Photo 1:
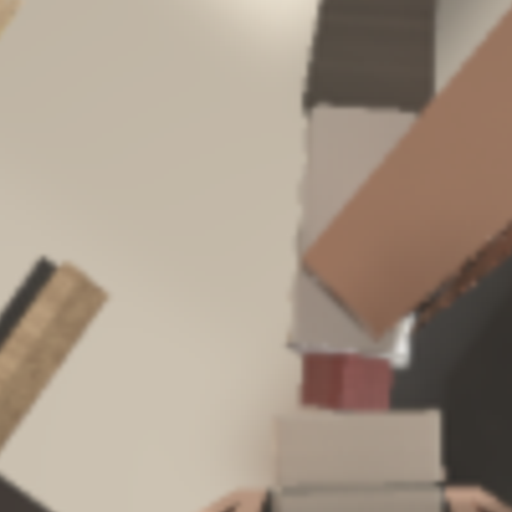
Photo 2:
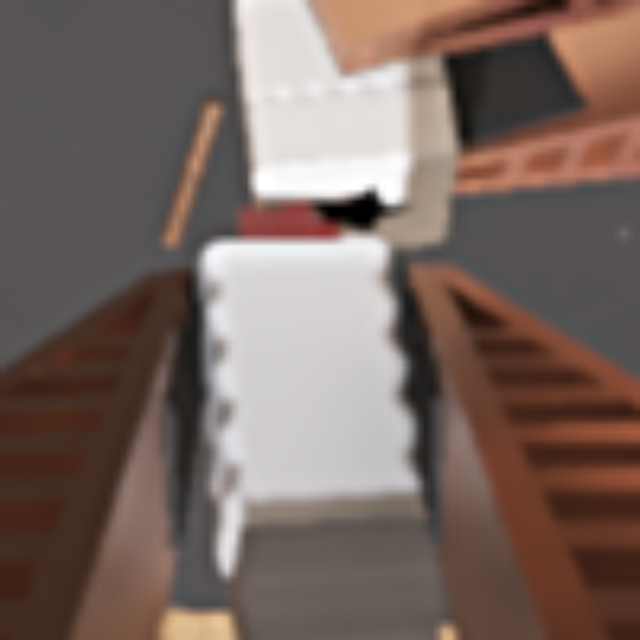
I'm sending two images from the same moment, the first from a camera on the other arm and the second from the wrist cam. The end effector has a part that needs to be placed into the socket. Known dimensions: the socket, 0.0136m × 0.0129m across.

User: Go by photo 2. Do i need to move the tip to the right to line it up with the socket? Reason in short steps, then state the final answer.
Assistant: Tip at [282, 226], socket at [355, 211]
Gap along the axis ≈ 0.9 mm
Pushed straight in, it lands at [282, 220]
Its miss has a component of 74.5 px to the left
Scale that way ≈ 8.43 px/mm
Offset = 74.5 / 8.43 = 8.8 mm
Answer: Yes
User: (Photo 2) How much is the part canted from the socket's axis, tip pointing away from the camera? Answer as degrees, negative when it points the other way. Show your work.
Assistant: If it were straight, the part would be seen about 62° from end-on
It's seen about 55° from end-on
Its back end leans 62 - 55 = 7° nearer to the camera, so its tip points further from the camera
Answer: +7
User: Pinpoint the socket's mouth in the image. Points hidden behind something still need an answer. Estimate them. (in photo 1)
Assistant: [351, 415]
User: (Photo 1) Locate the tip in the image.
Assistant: [344, 410]
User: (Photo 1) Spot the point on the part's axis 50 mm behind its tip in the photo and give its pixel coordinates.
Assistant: [376, 67]
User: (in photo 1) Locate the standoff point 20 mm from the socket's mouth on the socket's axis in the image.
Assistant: [347, 270]
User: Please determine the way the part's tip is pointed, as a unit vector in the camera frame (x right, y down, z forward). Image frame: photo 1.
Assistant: [-0.10, 0.99, 0.05]
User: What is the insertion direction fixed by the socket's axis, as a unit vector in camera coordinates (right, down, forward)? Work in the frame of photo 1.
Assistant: [0.03, 1.00, 0.06]
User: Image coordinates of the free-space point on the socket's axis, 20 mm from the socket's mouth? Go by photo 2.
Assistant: [378, 367]
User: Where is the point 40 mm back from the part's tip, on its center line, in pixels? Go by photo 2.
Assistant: [323, 544]
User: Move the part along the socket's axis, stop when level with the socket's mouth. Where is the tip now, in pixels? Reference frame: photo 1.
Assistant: [344, 416]
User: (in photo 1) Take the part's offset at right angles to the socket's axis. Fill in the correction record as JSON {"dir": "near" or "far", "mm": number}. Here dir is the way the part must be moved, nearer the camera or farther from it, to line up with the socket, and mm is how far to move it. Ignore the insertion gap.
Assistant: {"dir": "near", "mm": 8.8}
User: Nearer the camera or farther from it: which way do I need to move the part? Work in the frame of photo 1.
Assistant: Nearer the camera.
